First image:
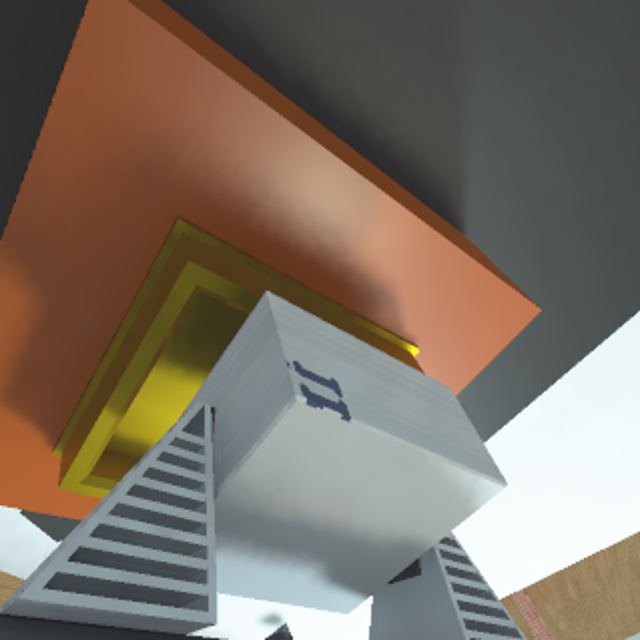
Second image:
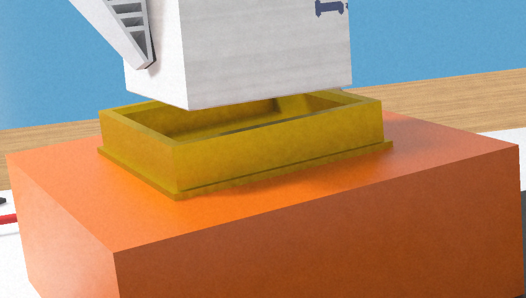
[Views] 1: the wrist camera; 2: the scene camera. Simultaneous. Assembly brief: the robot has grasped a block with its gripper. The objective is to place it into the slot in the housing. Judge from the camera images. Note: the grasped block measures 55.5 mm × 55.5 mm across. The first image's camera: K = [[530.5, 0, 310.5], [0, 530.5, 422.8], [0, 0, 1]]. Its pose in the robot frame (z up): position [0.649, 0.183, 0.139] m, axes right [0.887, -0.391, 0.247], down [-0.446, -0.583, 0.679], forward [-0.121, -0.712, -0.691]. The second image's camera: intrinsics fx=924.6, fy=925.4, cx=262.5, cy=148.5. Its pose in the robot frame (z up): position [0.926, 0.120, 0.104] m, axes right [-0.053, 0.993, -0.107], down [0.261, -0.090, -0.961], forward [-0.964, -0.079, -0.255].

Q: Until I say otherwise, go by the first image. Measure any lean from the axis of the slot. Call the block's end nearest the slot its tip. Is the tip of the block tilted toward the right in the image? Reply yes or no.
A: yes
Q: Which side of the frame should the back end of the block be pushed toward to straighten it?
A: Right
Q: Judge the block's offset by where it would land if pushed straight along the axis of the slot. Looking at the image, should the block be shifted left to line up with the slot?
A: Yes
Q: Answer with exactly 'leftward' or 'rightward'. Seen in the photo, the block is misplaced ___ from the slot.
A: rightward
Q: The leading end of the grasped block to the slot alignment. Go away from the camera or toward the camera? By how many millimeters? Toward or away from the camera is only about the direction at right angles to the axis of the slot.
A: away, 7 mm
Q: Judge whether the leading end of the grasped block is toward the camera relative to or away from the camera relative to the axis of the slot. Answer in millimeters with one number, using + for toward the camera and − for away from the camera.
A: 7
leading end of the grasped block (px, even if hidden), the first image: (299, 424)
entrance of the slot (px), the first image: (248, 434)
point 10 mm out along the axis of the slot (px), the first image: (254, 460)
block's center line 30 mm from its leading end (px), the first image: (325, 521)
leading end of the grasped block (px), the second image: (234, 88)
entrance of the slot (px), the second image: (232, 105)
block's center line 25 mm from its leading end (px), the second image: (228, 11)
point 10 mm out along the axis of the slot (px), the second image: (228, 77)
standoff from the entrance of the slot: 9 mm
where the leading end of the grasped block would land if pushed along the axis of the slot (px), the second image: (237, 114)
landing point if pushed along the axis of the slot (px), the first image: (291, 402)
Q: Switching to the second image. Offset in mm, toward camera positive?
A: 15 mm
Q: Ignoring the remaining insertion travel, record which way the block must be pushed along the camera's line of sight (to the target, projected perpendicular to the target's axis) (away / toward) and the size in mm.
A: Away, 15 mm
